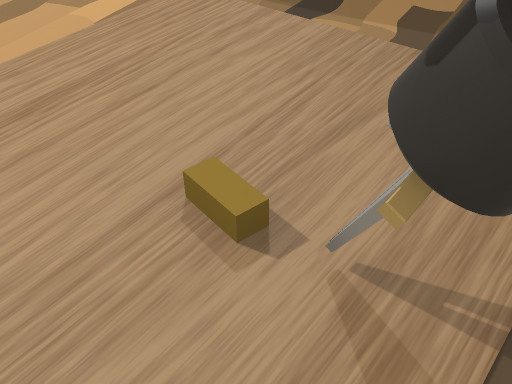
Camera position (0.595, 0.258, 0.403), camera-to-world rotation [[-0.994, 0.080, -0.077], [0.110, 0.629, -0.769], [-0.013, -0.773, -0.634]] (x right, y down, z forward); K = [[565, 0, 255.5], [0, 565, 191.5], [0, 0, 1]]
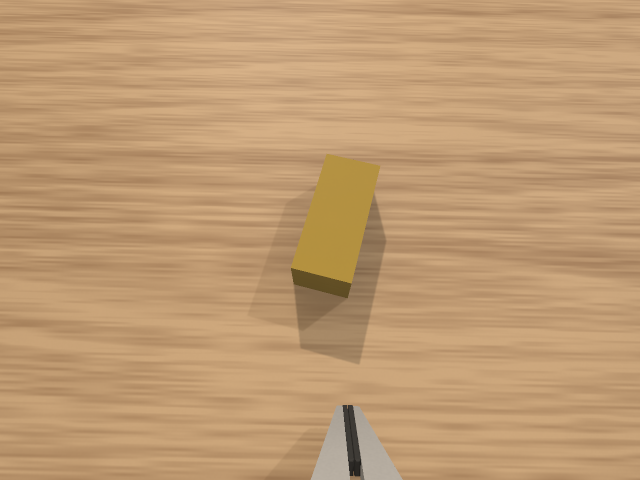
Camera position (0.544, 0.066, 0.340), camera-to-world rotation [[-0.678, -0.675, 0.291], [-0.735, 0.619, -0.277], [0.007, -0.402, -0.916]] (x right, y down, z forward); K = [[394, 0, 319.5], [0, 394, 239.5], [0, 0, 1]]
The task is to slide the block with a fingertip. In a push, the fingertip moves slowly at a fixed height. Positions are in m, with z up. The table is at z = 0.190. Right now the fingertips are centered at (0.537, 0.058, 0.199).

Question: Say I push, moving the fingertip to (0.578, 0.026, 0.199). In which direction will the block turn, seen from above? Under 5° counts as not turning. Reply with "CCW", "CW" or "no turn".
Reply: no turn

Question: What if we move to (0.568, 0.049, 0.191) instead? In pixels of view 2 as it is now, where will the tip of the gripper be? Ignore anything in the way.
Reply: (307, 327)

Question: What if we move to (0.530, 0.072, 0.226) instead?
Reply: (337, 474)
